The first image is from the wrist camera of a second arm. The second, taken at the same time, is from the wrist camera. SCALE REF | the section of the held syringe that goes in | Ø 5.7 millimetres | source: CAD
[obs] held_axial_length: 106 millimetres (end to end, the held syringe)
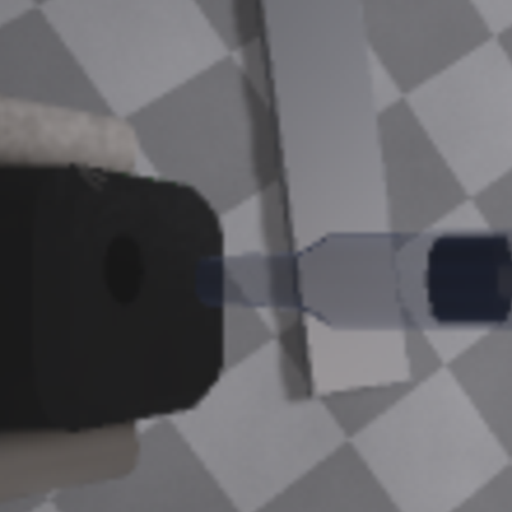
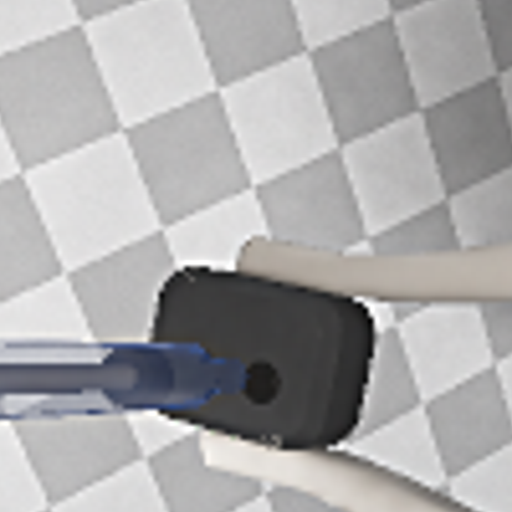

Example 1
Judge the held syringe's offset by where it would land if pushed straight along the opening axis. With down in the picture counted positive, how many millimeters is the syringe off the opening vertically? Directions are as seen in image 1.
1.2 mm
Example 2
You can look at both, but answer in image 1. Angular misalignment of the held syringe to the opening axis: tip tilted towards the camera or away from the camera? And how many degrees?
1° away
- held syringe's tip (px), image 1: (207, 280)
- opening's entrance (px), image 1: (124, 269)
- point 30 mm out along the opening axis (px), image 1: (410, 265)
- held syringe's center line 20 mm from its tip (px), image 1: (399, 280)
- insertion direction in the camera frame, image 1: [-0.97, 0.00, 0.23]
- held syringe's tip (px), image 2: (234, 375)
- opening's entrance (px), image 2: (261, 382)
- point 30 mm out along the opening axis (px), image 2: (156, 385)
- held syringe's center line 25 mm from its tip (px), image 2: (145, 377)
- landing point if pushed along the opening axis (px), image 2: (262, 375)
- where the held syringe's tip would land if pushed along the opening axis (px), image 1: (124, 281)
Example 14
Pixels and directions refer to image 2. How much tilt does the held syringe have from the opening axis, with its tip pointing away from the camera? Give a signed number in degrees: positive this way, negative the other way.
1
